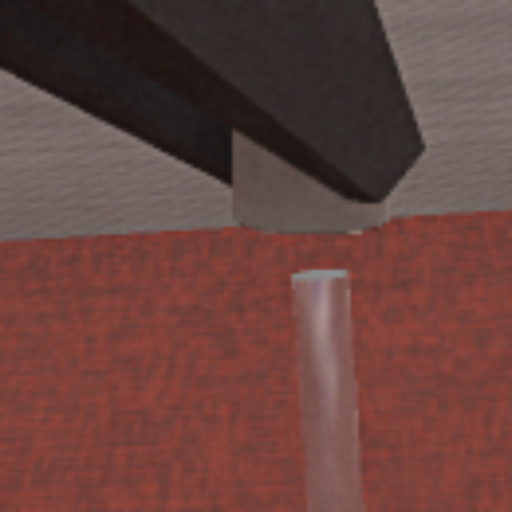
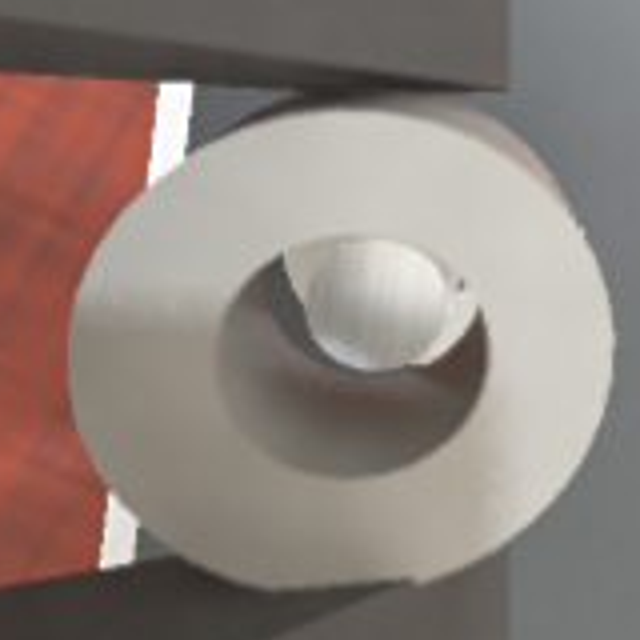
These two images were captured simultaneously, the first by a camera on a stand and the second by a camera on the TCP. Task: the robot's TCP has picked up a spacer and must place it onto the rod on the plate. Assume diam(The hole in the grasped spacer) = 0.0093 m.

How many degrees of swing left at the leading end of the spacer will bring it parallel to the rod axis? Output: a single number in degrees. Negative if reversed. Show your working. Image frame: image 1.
Leading end at [311, 219]
10 mm back along its center line: [311, 136]
If it were straight, that would be at [306, 136]
The difference has a component of 5.7 px right
At about 8.62 px/mm, that's 5.7 / 8.62 = 0.7 mm
Its back end leans asin(0.7 / 10) = 4° that way, so its leading end points left
Final answer: -4

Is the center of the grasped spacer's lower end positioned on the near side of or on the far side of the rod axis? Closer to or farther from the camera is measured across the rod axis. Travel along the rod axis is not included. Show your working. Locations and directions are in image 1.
Leading end at [311, 219], rod at [320, 274]
Gap along the axis ≈ 6.3 mm
Pushed straight on, it lands at [314, 271]
Its miss has a component of 3.2 px to the far side
Scale that way ≈ 1.56 px/mm
Offset = 3.2 / 1.56 = 2.1 mm
Final answer: Far side
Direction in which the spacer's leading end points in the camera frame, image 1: [-0.02, 0.98, 0.18]
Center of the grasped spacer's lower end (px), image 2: [376, 279]
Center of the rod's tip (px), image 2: [377, 305]
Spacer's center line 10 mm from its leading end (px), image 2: [365, 323]
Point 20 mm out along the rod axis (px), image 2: [329, 377]
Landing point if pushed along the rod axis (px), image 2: [387, 264]
